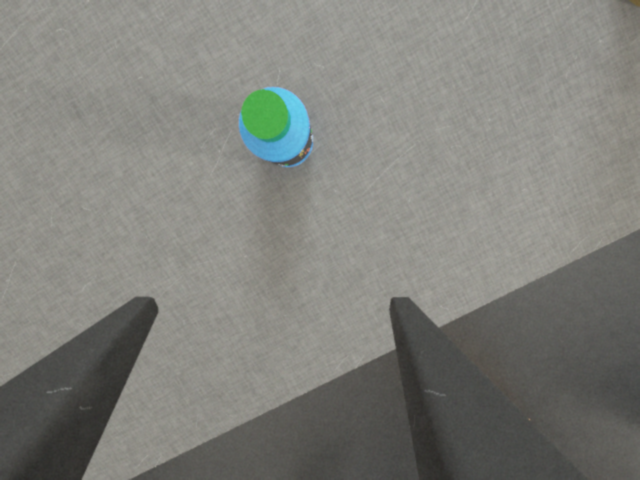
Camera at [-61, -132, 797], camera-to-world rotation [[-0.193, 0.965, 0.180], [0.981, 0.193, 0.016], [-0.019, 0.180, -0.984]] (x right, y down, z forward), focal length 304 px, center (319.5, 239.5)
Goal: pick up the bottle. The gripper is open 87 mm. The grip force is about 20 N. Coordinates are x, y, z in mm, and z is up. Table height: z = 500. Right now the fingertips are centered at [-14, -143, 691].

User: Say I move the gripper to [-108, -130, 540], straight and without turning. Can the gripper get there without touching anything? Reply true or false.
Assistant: false

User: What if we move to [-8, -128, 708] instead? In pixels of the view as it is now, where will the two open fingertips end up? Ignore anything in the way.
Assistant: [171, 349] and [444, 351]

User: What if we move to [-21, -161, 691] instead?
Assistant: [108, 276] and [344, 276]

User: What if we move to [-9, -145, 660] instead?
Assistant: [185, 288] and [368, 288]

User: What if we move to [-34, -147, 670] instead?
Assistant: [178, 240] and [381, 239]
